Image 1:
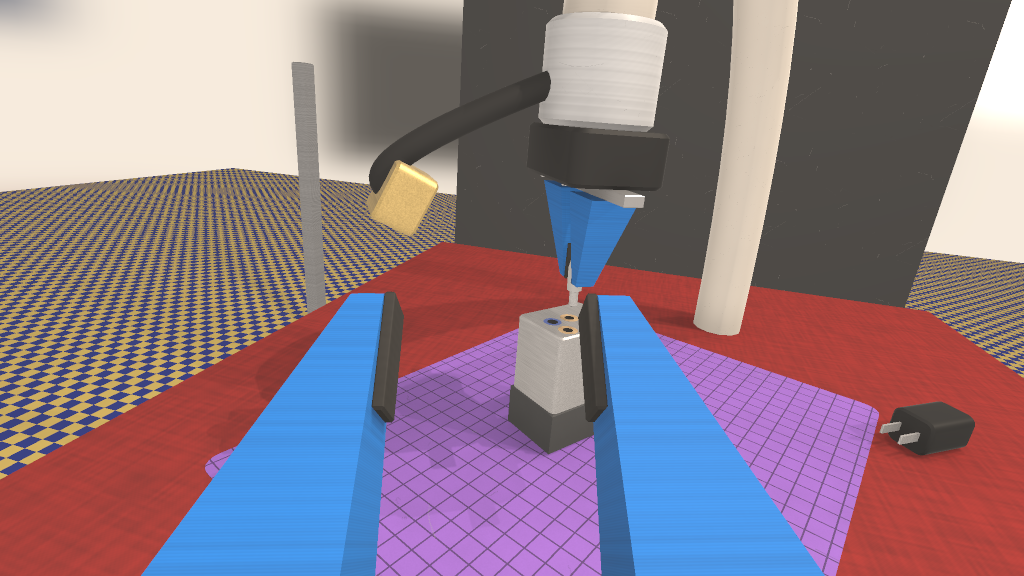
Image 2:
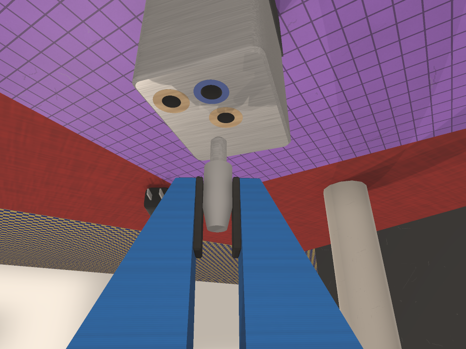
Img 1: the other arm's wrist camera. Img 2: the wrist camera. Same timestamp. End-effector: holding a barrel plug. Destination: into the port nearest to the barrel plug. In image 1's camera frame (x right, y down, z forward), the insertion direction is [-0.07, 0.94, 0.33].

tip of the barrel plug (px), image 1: [572, 305]
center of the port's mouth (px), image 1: [569, 317]
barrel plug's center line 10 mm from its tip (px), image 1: [574, 290]
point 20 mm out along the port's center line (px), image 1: [572, 288]
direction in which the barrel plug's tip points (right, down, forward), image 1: [-0.04, 0.94, 0.35]
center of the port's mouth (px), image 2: [225, 117]
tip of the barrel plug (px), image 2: [218, 140]
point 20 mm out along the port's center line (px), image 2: [226, 167]
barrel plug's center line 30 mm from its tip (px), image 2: [217, 222]
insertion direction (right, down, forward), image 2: [-0.01, -0.89, 0.45]
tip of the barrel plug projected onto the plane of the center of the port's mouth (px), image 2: [218, 118]
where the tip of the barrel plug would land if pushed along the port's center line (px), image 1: [571, 319]
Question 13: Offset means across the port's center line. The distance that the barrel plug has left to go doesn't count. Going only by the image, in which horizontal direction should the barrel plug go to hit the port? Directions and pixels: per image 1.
Leftward
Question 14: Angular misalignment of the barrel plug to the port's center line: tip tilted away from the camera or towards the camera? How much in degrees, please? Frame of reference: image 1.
away, 1.5°
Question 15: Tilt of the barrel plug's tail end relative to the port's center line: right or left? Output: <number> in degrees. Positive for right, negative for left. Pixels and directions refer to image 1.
-2.0
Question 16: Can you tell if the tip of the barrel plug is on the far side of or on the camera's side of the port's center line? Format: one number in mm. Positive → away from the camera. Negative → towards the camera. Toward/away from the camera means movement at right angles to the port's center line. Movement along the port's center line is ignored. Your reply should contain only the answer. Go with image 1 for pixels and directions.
-2.1
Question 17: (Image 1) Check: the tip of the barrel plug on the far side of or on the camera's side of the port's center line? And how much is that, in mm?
camera's side, 2.1 mm
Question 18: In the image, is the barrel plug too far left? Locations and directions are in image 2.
Yes
